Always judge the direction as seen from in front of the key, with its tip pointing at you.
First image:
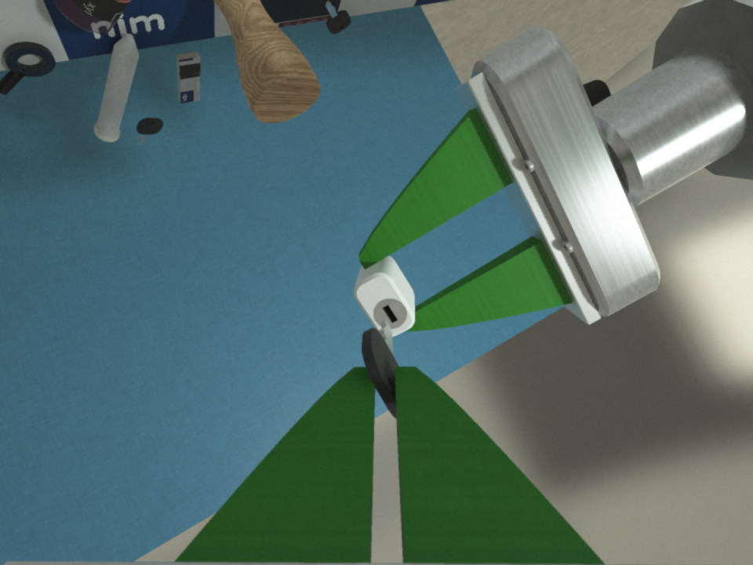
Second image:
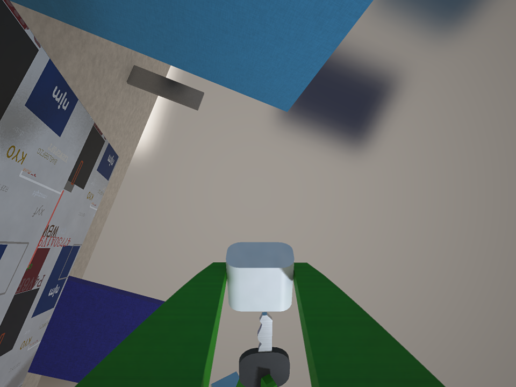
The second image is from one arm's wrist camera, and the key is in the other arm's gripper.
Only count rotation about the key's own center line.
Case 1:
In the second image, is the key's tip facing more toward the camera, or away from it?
Toward
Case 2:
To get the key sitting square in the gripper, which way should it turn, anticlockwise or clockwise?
Anticlockwise
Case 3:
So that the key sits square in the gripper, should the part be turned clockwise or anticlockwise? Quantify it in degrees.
26.2° anticlockwise
